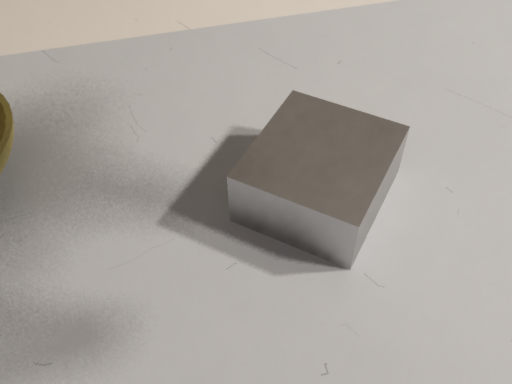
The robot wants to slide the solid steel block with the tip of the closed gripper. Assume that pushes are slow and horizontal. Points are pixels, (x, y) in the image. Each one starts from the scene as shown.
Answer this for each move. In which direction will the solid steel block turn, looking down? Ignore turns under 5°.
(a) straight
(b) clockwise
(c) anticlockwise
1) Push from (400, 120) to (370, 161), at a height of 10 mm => b
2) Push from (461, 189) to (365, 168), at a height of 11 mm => c
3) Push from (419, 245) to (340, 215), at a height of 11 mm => b
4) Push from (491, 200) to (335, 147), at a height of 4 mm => c
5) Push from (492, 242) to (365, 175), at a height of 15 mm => c
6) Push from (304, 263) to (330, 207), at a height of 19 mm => c
